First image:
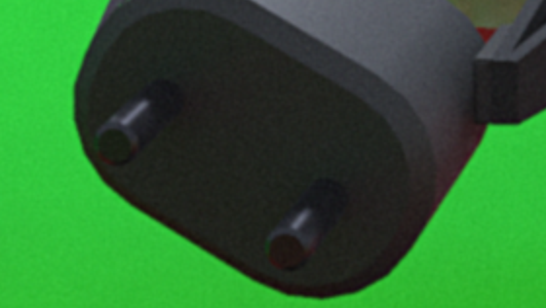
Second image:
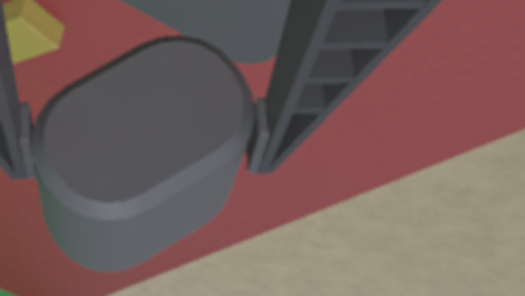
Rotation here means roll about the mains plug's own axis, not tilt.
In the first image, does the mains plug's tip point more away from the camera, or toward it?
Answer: toward
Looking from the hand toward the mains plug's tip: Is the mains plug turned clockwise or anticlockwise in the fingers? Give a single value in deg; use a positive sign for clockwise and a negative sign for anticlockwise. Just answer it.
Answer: -31
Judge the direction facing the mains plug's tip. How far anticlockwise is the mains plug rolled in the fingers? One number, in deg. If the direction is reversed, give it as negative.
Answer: -31
